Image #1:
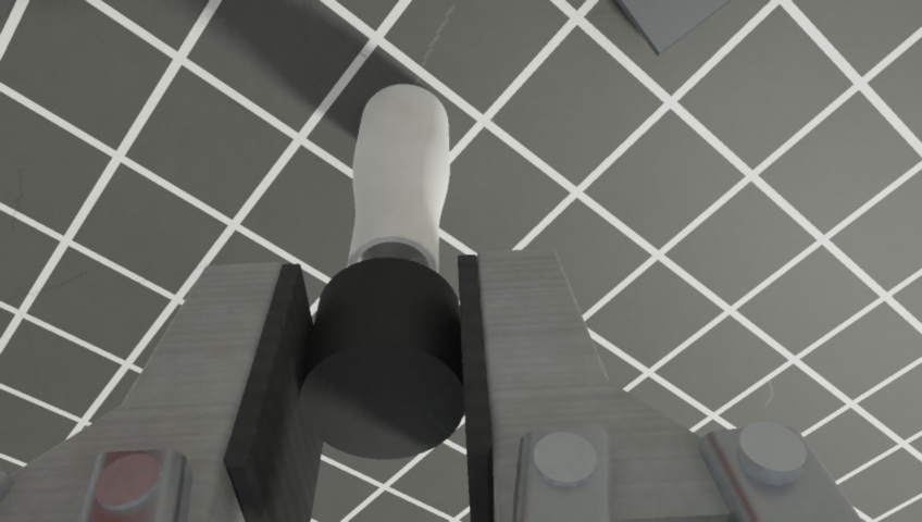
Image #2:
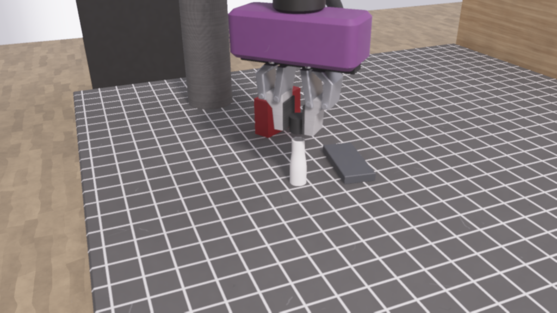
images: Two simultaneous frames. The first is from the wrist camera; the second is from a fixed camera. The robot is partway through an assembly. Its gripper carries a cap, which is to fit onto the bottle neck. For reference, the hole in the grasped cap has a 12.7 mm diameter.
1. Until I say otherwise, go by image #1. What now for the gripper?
It's lined up and straight, so push it straight on.
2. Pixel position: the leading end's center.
(389, 313)
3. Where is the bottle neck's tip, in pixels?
(393, 272)
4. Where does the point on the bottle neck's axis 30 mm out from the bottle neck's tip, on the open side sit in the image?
(378, 452)
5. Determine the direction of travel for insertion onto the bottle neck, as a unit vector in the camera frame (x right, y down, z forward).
[-0.03, -0.57, 0.82]
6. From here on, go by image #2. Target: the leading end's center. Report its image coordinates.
(298, 130)
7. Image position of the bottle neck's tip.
(298, 139)
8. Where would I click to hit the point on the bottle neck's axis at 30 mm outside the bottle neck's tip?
(298, 109)
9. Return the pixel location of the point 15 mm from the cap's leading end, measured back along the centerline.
(298, 116)
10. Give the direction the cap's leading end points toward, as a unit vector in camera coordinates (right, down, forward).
[0.00, 0.88, 0.47]
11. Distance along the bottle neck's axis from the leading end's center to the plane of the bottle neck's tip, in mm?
8.8 mm
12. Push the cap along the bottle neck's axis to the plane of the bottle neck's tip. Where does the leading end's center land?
(298, 139)
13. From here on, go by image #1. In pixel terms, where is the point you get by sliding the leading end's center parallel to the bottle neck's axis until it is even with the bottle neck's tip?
(393, 271)
